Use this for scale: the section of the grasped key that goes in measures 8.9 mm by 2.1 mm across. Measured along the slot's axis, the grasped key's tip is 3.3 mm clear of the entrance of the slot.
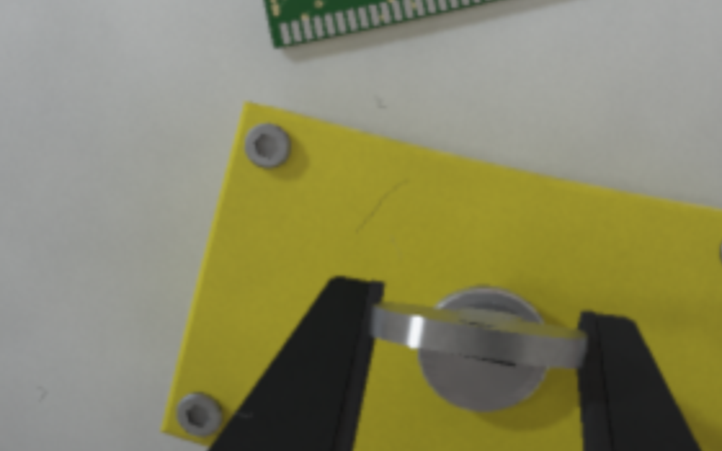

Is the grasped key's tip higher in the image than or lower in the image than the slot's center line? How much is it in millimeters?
Higher, 5.6 mm

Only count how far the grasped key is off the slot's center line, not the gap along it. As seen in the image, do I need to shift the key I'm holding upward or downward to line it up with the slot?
downward

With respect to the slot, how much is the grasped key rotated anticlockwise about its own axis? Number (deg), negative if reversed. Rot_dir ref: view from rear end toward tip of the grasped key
5
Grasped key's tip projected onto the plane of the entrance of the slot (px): [494, 314]
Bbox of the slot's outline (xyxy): [450, 336, 518, 366]

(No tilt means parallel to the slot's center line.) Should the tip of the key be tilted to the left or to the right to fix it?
The tip should be tilted to the left.

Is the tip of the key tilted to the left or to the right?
The tip is tilted to the right.
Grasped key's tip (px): [494, 318]

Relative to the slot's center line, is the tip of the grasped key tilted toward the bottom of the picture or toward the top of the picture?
Down
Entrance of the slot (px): [484, 351]
